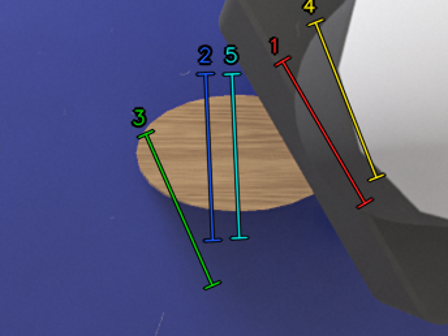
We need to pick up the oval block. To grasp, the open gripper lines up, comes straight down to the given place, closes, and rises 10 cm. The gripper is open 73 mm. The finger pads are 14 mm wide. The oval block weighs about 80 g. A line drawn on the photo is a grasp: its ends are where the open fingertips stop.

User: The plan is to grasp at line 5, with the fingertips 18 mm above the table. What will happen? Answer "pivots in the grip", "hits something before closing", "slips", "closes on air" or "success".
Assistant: success
